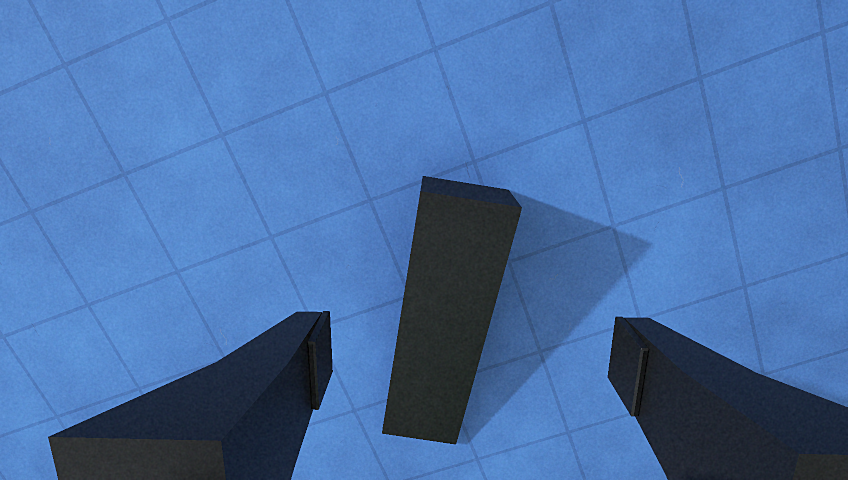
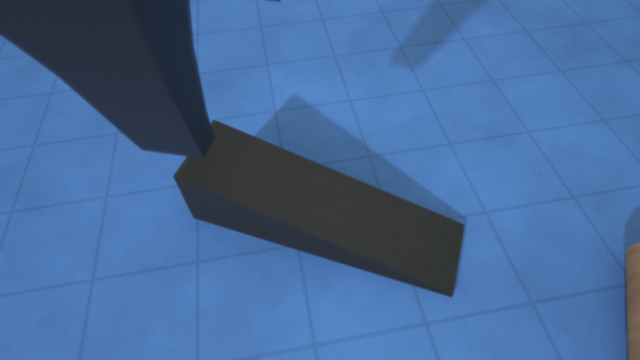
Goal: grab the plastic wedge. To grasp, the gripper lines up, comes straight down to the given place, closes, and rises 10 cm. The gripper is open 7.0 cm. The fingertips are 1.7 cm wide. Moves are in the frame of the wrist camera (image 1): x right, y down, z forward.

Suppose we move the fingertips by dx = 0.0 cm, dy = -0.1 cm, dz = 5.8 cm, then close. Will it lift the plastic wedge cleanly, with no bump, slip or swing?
No.

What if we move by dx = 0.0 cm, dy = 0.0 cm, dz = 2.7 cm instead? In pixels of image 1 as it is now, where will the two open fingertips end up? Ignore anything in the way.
[348, 323] and [577, 327]

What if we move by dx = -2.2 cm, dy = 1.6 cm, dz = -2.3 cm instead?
[205, 442] and [545, 449]
